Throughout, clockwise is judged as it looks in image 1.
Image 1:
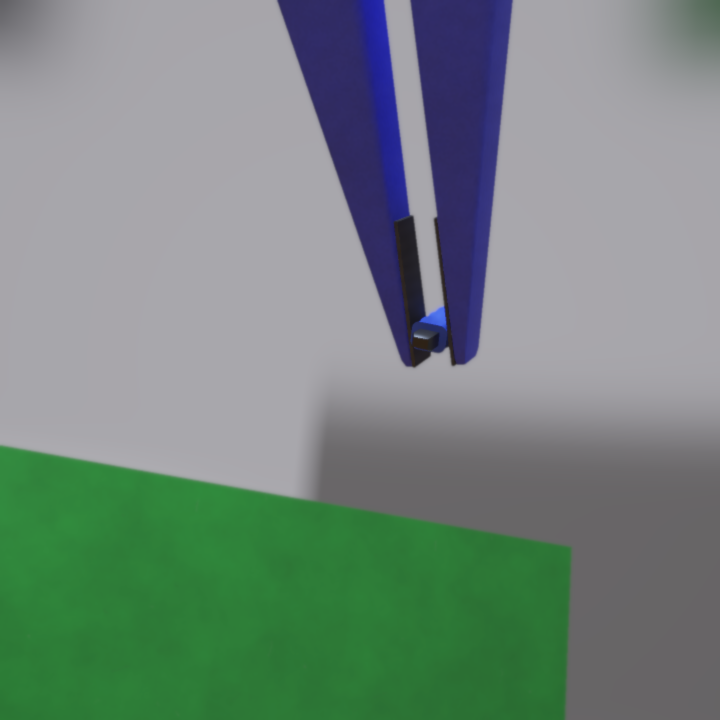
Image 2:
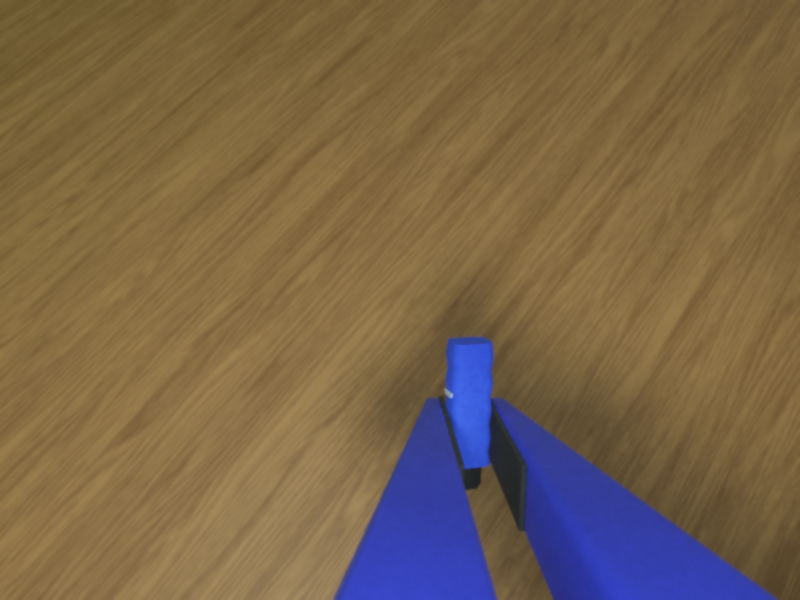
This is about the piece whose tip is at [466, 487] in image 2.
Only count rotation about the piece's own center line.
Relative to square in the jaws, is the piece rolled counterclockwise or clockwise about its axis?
clockwise
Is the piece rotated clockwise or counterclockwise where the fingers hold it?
clockwise
